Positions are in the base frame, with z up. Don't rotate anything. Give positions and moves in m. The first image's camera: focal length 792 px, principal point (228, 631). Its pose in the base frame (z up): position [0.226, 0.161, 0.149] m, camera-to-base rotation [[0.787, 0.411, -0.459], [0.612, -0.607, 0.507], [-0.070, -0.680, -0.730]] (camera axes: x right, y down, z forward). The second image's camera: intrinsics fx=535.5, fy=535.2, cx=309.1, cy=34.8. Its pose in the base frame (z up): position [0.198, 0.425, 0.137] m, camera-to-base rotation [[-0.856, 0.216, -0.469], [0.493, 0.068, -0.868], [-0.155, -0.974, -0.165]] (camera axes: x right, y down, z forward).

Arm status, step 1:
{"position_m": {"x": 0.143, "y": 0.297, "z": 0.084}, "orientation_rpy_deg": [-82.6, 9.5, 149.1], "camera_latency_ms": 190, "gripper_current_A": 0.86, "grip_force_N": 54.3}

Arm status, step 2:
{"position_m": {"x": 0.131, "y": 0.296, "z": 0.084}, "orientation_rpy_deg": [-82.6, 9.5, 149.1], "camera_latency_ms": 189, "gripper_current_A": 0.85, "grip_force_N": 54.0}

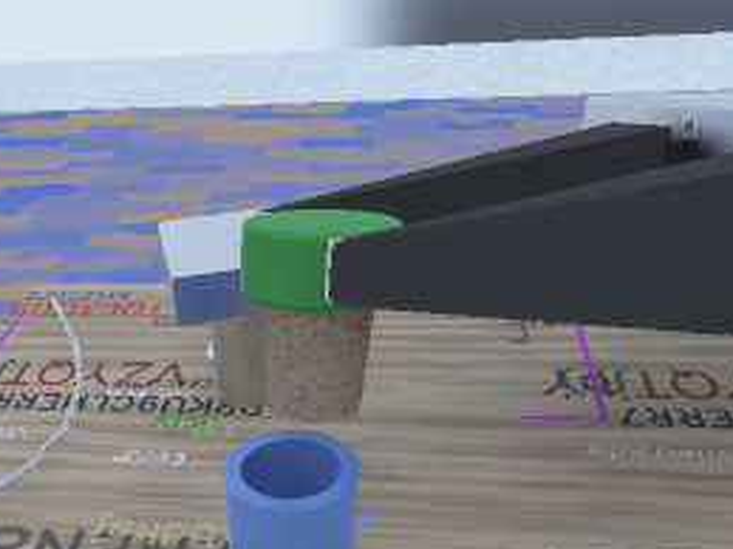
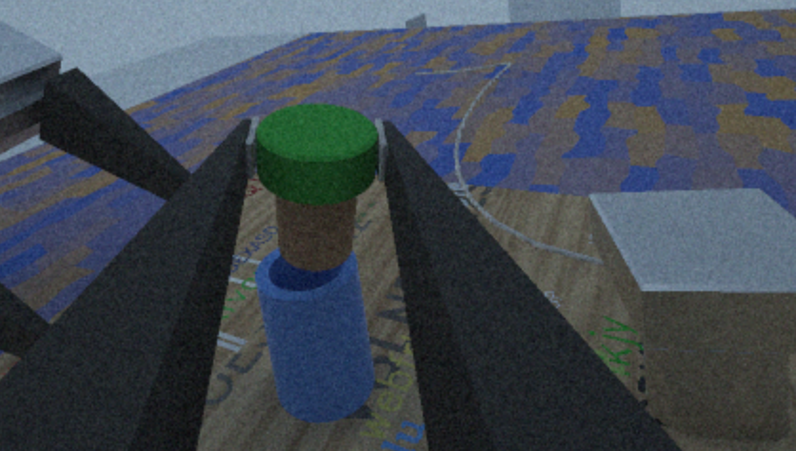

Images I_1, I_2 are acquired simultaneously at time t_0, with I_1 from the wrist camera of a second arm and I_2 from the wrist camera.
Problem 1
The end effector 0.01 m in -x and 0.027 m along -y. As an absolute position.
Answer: {"x": 0.121, "y": 0.269, "z": 0.084}
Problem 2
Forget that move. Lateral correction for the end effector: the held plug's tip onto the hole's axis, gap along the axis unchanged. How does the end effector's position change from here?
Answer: {"x": 0.000, "y": -0.009, "z": 0.000}
